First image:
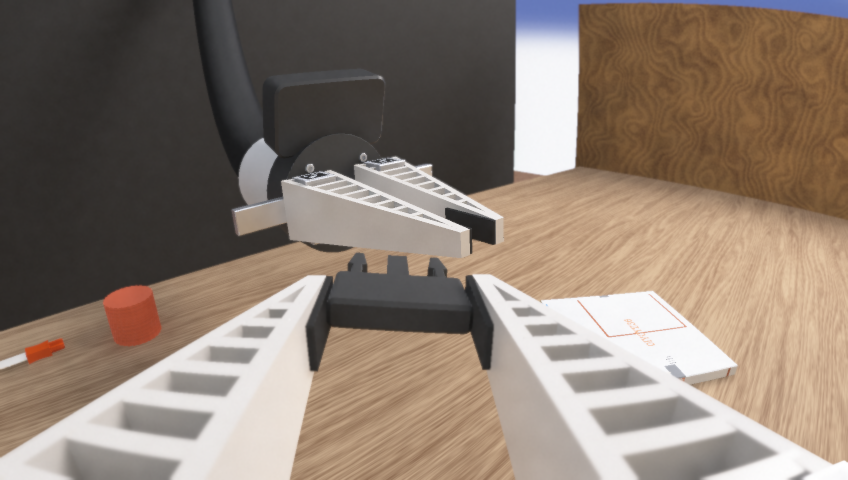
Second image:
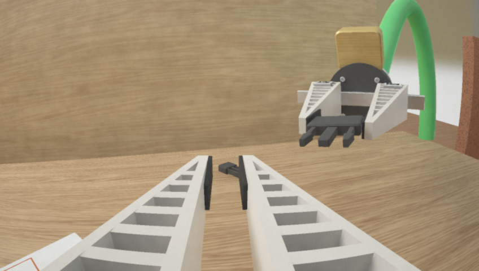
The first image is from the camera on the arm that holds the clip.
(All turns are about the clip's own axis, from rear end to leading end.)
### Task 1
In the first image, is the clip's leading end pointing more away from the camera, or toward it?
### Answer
away
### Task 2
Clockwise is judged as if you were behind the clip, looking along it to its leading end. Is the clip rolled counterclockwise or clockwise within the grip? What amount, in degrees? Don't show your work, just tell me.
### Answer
clockwise, 4.4 degrees
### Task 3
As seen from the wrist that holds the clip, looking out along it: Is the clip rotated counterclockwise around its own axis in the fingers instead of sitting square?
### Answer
no
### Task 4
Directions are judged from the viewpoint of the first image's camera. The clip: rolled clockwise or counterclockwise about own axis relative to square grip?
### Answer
clockwise
